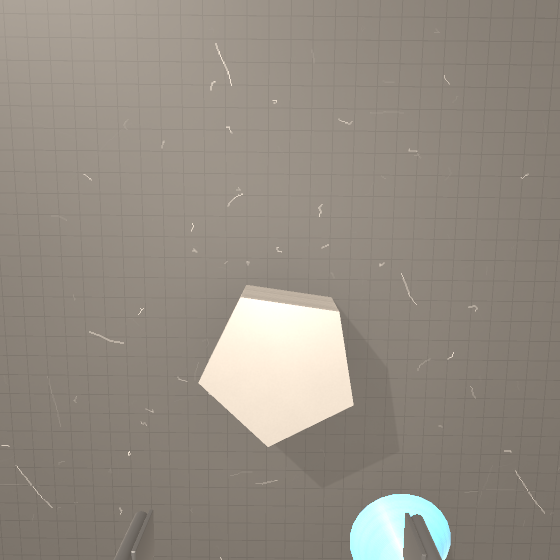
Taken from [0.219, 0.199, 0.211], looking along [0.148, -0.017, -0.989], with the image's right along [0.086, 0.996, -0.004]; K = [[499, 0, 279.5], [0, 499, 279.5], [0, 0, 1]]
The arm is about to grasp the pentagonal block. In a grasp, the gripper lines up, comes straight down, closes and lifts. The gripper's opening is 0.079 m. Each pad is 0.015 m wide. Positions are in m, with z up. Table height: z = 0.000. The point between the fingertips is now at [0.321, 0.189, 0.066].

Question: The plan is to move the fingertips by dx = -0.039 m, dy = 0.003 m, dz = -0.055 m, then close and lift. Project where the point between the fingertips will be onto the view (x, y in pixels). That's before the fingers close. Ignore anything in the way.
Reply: [278, 359]

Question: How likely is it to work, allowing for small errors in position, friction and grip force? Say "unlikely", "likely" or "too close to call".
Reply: likely

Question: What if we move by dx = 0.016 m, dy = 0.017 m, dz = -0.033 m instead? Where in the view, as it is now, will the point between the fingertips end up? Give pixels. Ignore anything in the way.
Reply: [326, 512]

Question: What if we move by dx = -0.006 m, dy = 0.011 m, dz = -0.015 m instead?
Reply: [310, 486]
